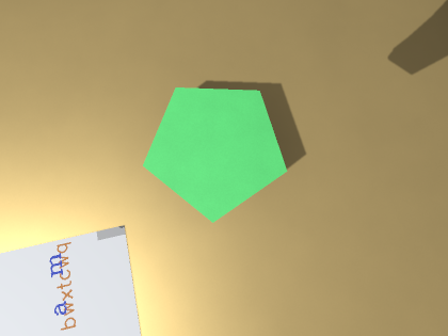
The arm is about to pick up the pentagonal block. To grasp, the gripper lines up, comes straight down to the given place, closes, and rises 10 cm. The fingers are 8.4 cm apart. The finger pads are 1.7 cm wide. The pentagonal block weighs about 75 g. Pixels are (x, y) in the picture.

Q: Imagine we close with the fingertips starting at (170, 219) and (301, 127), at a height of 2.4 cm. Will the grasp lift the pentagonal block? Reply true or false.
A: false
